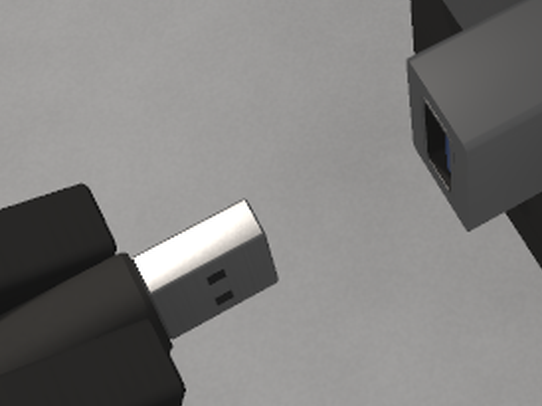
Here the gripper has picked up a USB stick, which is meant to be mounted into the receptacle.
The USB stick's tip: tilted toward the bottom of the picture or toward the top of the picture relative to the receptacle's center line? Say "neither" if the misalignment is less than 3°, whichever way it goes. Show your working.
Tip at [263, 240]
20 mm back along its center line: [73, 342]
If it were straight, that would be at [72, 341]
The difference has a component of 0.7 px toward the bottom of the picture
At about 10.64 px/mm, that's 0.7 / 10.64 = 0.1 mm
Its tail end leans asin(0.1 / 20) = 0° that way
Final answer: neither
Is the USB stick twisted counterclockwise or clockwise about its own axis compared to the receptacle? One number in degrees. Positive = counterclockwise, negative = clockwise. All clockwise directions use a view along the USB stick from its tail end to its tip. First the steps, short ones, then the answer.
Across its tip, its midline runs from [253, 222] to [273, 258]
Matched to the receptacle, that would run from [253, 222] to [273, 258]
So it's rolled about 0°
Final answer: 0
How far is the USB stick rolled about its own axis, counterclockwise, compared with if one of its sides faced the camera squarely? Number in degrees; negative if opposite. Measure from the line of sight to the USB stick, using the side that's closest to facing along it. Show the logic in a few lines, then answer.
Across its tip, its midline runs from [253, 222] to [273, 258]
Square to the camera, that would run from [253, 219] to [273, 260]
So it's rolled about 24° counterclockwise
Final answer: 24
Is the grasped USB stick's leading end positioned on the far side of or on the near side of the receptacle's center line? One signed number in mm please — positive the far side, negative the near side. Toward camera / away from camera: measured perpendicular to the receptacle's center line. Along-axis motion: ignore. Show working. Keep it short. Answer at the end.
Tip at [263, 240], receptacle at [438, 148]
Gap along the axis ≈ 19.9 mm
Pushed straight in, it lands at [438, 147]
Its miss has a component of 0.3 px to the near side
Scale that way ≈ 1.98 px/mm
Offset = 0.3 / 1.98 = 0.2 mm
Final answer: -0.2
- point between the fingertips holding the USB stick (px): [124, 326]
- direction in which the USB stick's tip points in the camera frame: [0.86, -0.42, 0.30]
